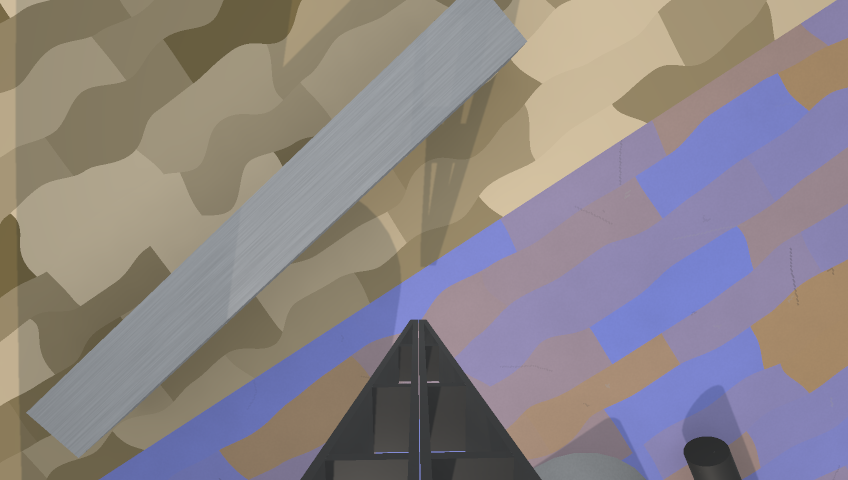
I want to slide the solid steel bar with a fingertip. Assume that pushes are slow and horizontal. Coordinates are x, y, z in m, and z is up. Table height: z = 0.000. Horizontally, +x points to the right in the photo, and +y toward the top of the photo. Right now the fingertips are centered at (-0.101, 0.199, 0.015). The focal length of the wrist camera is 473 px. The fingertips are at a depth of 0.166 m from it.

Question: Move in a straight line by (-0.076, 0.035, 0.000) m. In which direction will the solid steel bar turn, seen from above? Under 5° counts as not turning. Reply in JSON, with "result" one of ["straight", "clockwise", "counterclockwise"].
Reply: {"result": "clockwise"}

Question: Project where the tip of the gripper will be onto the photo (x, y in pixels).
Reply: (193, 228)

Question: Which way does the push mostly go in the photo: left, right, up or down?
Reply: left

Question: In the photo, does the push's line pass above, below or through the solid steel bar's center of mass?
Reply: Below it

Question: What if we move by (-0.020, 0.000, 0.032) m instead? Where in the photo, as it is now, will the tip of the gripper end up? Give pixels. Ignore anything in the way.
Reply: (346, 368)

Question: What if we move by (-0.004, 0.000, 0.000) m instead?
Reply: (407, 327)

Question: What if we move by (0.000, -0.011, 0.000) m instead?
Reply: (418, 356)

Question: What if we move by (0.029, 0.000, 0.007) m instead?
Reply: (504, 334)
